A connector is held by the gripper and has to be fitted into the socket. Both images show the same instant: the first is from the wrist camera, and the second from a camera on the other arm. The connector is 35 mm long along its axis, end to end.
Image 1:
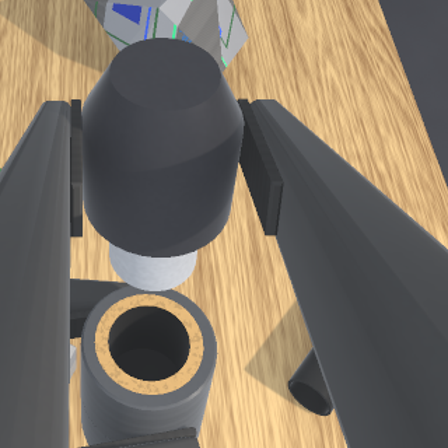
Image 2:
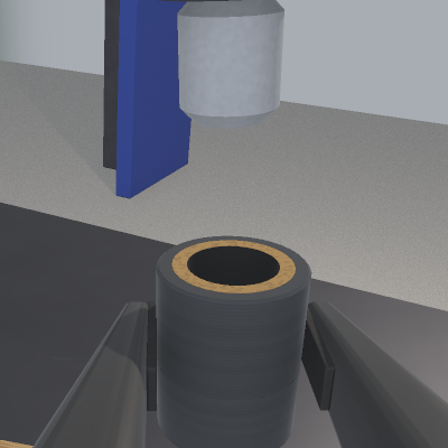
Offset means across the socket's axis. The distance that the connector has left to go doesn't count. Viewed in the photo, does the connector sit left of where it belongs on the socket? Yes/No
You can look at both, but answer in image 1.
Yes
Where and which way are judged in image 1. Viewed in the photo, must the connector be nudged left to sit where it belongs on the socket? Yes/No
No
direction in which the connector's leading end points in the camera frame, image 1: [0.02, 0.75, 0.66]
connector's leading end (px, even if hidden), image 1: (152, 261)
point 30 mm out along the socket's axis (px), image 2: (246, 30)
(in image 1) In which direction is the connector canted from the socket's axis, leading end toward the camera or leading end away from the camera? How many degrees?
toward, 2 deg
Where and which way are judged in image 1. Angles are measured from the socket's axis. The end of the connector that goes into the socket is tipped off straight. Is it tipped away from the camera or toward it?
toward
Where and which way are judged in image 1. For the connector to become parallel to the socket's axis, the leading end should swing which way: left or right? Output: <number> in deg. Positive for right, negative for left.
-1
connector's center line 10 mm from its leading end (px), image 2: (230, 32)
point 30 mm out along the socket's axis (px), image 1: (162, 226)
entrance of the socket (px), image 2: (233, 264)
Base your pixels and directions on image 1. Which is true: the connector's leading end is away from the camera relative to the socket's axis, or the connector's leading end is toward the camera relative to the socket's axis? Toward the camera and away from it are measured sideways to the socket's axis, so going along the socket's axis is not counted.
away
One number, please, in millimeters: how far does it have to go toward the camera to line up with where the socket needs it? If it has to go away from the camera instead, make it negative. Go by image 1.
+1 mm
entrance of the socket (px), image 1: (148, 342)
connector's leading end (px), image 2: (228, 119)
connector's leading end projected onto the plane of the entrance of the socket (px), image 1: (144, 333)
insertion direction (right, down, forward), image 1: [0.00, 0.73, 0.69]
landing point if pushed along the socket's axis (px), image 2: (222, 265)
